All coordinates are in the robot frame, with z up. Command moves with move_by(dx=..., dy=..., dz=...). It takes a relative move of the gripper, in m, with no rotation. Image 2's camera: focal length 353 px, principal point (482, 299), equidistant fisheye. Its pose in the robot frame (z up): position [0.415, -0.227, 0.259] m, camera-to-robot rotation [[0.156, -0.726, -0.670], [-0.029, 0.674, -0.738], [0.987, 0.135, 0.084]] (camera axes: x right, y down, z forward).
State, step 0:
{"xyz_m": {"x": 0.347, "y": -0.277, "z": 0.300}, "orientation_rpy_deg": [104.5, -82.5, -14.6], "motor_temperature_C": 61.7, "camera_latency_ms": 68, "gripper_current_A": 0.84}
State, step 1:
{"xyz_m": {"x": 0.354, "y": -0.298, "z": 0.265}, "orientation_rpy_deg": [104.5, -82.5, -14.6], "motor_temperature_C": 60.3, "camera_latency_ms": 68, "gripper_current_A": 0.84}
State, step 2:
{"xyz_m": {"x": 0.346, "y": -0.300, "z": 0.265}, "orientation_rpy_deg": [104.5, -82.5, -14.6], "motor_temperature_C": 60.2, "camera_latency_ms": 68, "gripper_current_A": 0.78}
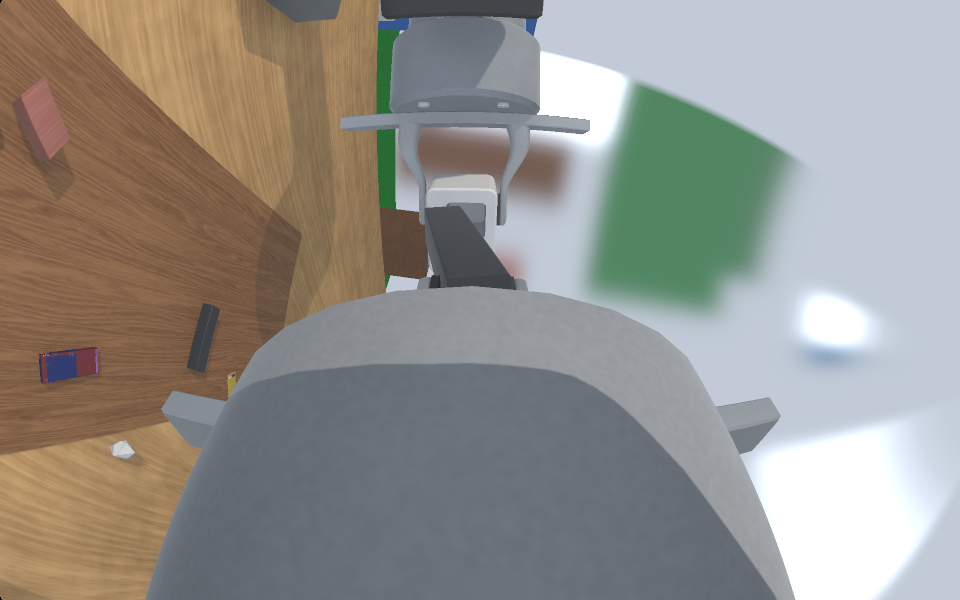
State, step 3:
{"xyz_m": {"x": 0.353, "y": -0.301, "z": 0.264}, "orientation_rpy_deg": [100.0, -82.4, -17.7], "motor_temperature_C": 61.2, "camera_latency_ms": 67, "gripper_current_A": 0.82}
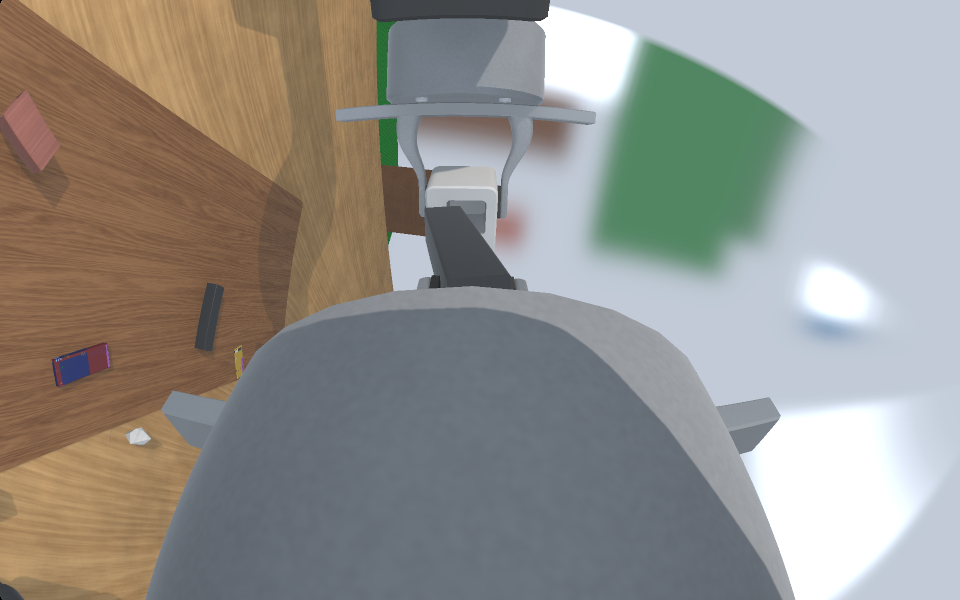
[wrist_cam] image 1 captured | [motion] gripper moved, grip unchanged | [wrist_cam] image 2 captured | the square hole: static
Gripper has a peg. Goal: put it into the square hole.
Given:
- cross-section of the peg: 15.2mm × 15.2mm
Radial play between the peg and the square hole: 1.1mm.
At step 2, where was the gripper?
{"x": 0.346, "y": -0.300, "z": 0.265}
